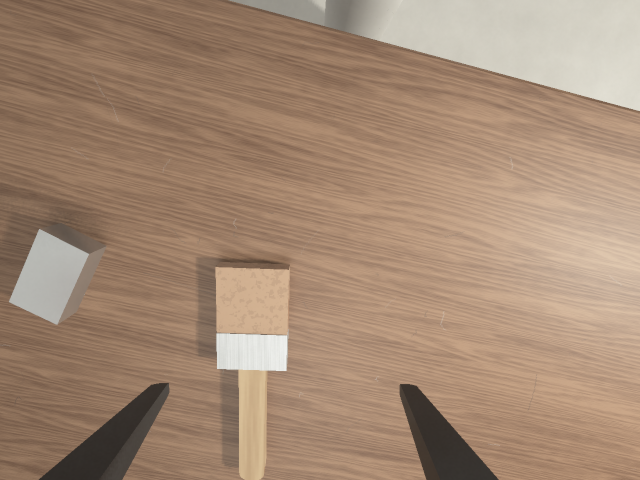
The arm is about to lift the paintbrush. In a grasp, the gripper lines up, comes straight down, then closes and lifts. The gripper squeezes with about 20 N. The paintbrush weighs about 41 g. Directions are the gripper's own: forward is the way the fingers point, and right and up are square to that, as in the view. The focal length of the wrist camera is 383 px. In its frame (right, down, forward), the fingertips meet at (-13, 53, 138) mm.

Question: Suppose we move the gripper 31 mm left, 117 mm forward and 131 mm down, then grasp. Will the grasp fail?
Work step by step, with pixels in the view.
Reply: Open fingertips: (199, 451) and (313, 451)
Their height above the table: 6 mm
Way in: clear.
The fingers overlap it by 6 mm from their tips.
Width at the pads: 17 mm
Once gripped, the pads press on it head-on.
Weight: about 41 g
Center of mass: (253, 357), 76 mm horizontally from the middle of where it's gripped
The pads can hold that.
Answer: No
